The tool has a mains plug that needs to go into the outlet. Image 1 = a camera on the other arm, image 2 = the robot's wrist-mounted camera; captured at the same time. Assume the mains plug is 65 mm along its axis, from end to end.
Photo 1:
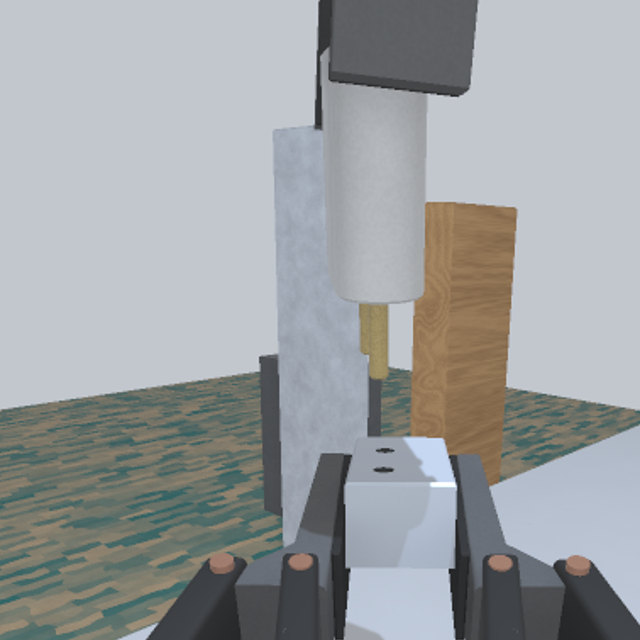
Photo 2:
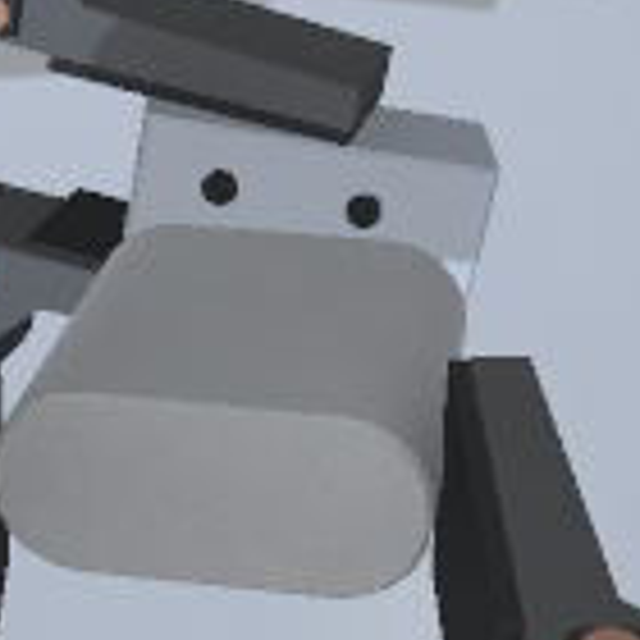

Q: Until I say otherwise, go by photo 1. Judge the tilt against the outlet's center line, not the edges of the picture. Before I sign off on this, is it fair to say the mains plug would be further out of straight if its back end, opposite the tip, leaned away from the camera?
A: No
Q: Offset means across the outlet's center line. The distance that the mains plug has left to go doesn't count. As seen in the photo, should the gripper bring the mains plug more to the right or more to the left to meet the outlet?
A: It should bring it more to the right.
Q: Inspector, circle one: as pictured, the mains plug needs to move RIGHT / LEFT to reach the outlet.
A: Right
